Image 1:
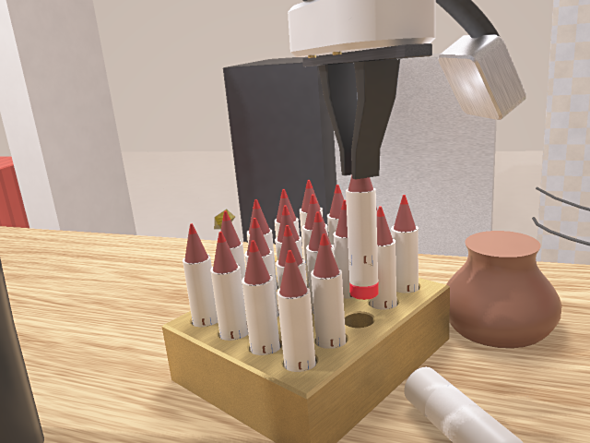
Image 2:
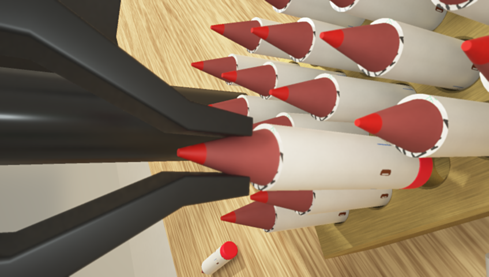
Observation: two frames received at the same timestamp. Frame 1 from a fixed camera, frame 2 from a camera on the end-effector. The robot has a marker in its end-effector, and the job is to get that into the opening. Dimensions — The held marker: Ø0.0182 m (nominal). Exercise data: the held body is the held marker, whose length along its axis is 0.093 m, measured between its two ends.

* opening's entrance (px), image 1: (358, 319)
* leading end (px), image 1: (364, 294)
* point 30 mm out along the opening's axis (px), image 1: (356, 277)
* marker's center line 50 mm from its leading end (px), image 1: (361, 219)
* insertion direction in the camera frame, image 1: [0.08, 0.94, 0.33]
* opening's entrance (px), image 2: (423, 163)
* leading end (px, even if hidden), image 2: (410, 164)
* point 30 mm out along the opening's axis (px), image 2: (375, 164)
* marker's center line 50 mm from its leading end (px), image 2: (313, 159)
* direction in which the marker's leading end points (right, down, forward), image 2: [0.85, 0.07, 0.53]
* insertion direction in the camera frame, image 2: [0.87, 0.02, 0.50]
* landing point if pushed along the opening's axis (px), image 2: (435, 163)
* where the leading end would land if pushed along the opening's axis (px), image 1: (365, 317)
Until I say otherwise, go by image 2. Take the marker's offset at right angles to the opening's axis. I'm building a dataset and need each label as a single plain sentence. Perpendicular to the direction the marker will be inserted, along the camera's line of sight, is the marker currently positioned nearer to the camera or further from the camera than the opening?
It is positioned nearer to the camera.
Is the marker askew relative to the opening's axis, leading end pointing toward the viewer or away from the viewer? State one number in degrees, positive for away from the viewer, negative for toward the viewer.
2
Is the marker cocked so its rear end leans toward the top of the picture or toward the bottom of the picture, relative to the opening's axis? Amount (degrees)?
up, 3 degrees
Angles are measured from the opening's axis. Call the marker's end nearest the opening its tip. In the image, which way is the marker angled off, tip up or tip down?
Tip down
